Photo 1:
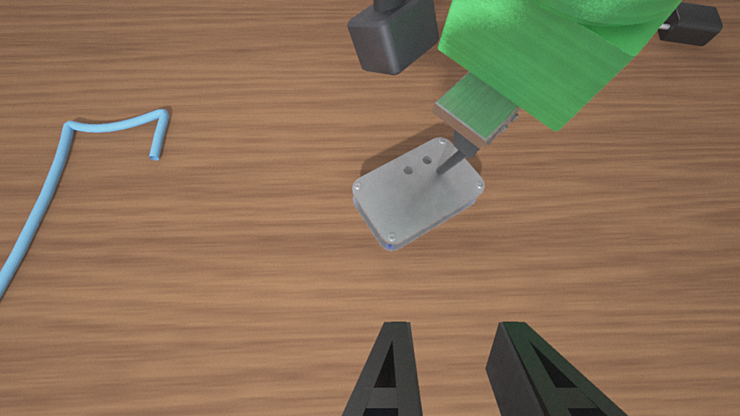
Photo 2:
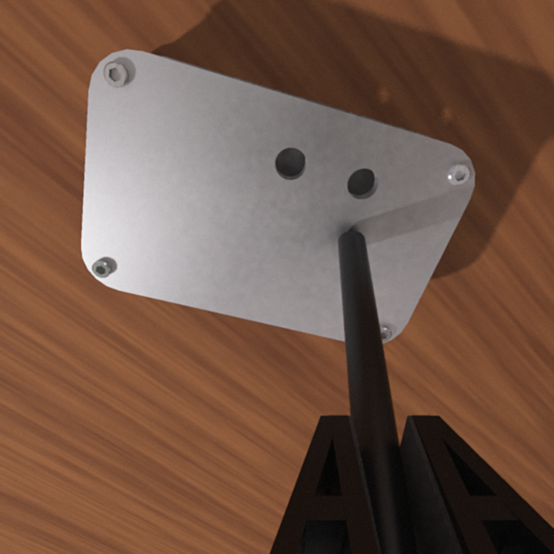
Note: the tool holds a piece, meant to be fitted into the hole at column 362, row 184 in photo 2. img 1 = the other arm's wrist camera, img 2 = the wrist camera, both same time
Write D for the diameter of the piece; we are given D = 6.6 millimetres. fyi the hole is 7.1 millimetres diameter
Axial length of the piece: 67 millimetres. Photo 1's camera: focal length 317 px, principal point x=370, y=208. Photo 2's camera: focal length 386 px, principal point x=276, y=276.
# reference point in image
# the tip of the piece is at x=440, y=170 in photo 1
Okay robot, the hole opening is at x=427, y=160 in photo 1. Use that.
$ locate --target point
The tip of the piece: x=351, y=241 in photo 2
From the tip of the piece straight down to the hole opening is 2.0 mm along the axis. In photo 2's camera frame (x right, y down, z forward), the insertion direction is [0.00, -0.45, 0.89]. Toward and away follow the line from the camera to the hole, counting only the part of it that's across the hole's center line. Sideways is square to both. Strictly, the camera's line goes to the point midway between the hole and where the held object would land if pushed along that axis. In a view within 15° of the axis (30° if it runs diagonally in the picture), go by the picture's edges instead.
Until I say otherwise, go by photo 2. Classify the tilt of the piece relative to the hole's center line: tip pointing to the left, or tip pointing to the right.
right

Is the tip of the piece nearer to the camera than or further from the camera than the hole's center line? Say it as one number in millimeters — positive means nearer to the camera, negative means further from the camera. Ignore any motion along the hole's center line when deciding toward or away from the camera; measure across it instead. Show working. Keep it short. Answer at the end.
Photo 2: tip at x=351, y=241, hole at x=362, y=184
Photo 1: tip at x=440, y=170, hole at x=427, y=160
Let g be the gap along the axis, d the offset away from photo 2's camera, and s the offset to the right in photo 2
s ≈ -8.9 mm
In photo 2 it looks 8.7 mm out along the axis: 0.31 g + 0.94 d + 0.15 s = 8.7
In photo 1 it looks -4.6 mm out along the axis: 0.56 g + 0.16 d + 0.81 s = -4.6
Solving: g = 1.8 mm, d = 10.1 mm
So: -10.1

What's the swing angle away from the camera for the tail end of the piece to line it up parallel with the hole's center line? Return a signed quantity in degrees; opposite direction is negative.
-10

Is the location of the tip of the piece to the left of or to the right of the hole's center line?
left
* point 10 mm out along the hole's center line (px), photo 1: x=429, y=152
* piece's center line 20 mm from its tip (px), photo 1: x=451, y=162
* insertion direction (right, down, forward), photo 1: [-0.02, 0.40, 0.91]
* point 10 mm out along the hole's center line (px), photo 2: x=372, y=195
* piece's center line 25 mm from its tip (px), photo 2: x=360, y=319
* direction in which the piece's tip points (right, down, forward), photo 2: [0.07, -0.66, 0.75]
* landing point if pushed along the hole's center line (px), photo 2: x=350, y=238
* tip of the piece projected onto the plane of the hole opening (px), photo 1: x=439, y=172
